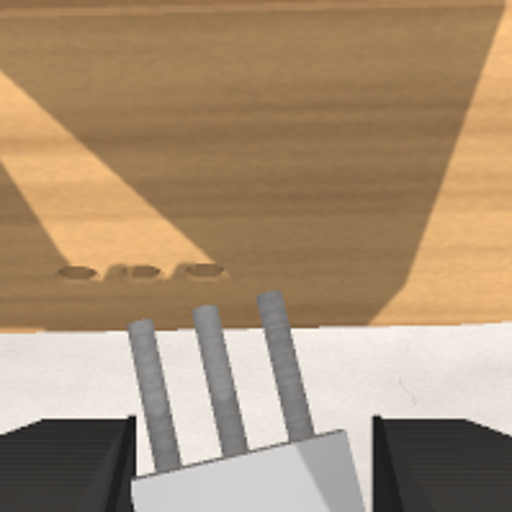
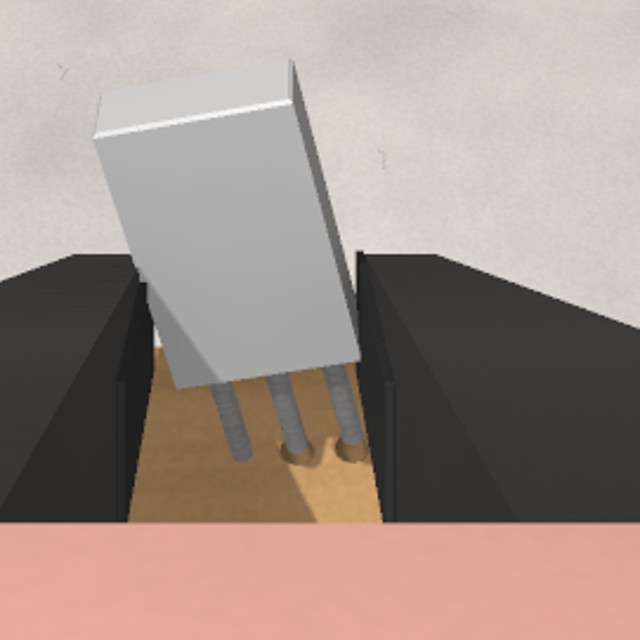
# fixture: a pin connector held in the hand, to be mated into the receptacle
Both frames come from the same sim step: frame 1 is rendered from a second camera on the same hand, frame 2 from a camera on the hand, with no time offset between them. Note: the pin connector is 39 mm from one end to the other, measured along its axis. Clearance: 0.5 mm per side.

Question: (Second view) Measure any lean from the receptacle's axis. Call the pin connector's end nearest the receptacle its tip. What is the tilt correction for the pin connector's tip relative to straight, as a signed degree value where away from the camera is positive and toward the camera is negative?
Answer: +8°
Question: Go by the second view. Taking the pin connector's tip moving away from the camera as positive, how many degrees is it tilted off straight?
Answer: -8°
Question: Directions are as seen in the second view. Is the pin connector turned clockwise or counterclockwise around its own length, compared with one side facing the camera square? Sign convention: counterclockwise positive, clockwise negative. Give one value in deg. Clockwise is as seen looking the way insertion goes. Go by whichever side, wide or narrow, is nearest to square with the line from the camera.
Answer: -13
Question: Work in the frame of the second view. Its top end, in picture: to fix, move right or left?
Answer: right
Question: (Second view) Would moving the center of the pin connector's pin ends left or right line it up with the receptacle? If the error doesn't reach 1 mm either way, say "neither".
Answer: Right
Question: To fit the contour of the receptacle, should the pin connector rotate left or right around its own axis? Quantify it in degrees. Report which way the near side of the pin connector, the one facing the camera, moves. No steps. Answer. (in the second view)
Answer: 3 deg right
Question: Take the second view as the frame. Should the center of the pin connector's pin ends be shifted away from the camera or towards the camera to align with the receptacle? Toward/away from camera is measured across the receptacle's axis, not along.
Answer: Away
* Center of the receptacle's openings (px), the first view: (141, 274)
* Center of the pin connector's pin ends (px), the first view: (204, 308)
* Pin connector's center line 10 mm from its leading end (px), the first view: (232, 439)
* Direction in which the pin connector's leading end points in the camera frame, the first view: [-0.22, -0.88, 0.42]
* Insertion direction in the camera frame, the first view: [0.00, -0.82, 0.57]
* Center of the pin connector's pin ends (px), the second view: (297, 444)
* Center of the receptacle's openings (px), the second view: (351, 445)
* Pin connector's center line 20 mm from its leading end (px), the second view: (247, 277)
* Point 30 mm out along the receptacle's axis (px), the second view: (363, 229)
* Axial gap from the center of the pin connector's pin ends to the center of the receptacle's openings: 4 mm
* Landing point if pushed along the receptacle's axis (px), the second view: (296, 470)
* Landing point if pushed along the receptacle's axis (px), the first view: (205, 261)
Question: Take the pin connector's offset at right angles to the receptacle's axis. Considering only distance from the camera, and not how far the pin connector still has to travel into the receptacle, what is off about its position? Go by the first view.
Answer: It is too close to the camera
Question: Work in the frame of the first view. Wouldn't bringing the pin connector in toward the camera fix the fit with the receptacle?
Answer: No
